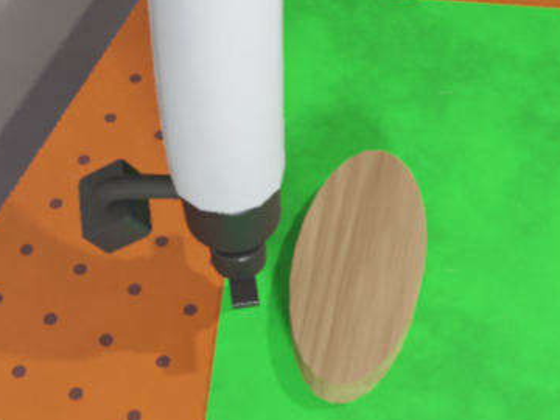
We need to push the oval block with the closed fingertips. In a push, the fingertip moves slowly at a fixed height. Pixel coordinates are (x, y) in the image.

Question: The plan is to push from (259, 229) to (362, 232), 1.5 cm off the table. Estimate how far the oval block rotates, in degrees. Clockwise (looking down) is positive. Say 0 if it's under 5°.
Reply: 26
